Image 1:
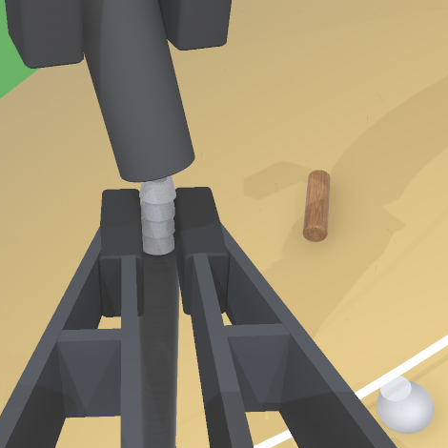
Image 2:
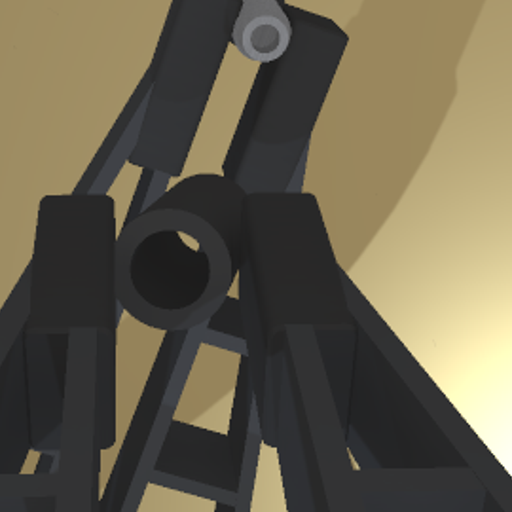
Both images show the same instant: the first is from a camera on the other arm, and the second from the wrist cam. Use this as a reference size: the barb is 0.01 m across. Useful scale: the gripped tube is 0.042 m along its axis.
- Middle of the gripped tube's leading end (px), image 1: x=157, y=166
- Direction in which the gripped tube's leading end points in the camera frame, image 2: [0.16, -0.16, 0.97]
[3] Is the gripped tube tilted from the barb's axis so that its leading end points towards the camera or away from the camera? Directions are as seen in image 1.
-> Towards
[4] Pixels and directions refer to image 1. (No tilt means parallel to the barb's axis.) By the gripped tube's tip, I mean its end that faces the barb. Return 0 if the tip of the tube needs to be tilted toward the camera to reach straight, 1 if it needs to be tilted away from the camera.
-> 1
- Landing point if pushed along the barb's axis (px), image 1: x=157, y=236
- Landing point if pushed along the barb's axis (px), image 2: x=200, y=187
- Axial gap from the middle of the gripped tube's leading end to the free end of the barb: 17.1 mm
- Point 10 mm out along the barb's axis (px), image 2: x=272, y=51
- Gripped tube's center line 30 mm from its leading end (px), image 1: x=118, y=18
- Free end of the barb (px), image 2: x=265, y=38
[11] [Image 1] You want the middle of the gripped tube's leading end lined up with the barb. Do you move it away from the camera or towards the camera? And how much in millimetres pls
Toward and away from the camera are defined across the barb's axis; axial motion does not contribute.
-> Away, 28.4 mm
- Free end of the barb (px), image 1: x=157, y=178
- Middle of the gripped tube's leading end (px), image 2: x=207, y=221
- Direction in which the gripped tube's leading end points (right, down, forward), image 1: [0.26, 0.88, 0.39]
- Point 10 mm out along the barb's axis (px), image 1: x=157, y=143
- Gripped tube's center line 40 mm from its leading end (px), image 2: x=171, y=267
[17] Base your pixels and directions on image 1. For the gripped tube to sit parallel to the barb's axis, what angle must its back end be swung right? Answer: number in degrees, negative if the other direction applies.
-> 14
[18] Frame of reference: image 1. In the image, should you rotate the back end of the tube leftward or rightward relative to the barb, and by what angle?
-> Rightward, 14°
